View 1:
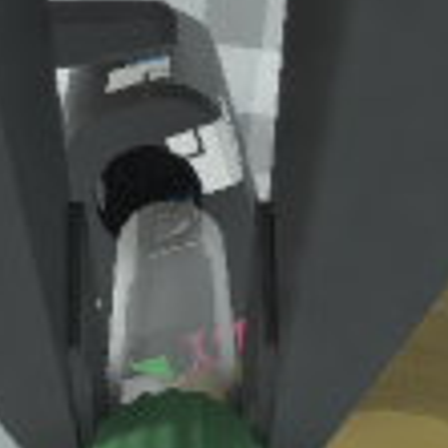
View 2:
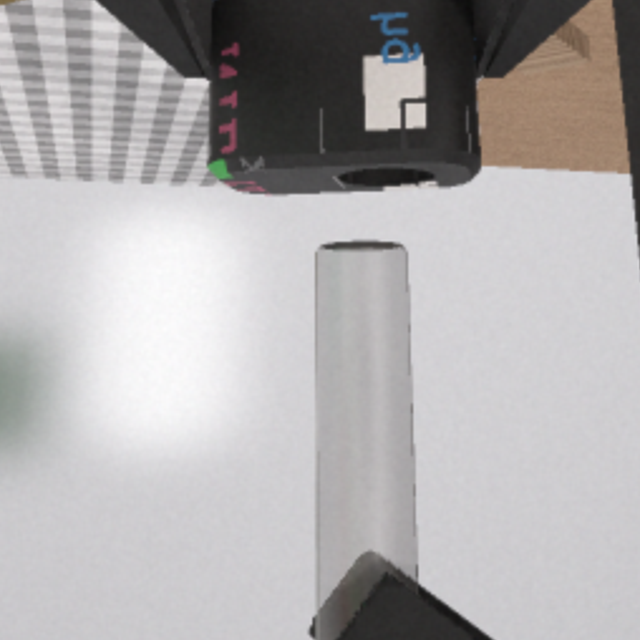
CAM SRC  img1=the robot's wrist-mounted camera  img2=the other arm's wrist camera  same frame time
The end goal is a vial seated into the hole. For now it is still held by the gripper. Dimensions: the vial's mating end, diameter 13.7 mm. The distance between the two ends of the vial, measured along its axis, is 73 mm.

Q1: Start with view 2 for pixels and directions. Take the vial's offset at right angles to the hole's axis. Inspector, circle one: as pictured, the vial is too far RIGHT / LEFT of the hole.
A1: Left
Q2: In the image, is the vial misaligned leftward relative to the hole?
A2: Yes
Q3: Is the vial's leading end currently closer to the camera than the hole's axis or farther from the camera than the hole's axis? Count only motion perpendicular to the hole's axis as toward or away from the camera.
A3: Farther
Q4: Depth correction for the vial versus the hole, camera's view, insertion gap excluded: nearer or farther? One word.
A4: nearer
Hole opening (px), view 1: [149, 199]
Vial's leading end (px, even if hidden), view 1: [170, 250]
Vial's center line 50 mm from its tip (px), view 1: [173, 423]
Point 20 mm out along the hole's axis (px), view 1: [148, 251]
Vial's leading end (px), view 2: [361, 246]
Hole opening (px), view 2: [386, 177]
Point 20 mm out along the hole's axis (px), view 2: [389, 316]
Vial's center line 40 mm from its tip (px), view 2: [366, 544]
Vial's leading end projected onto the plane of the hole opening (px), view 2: [360, 180]
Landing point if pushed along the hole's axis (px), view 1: [170, 225]
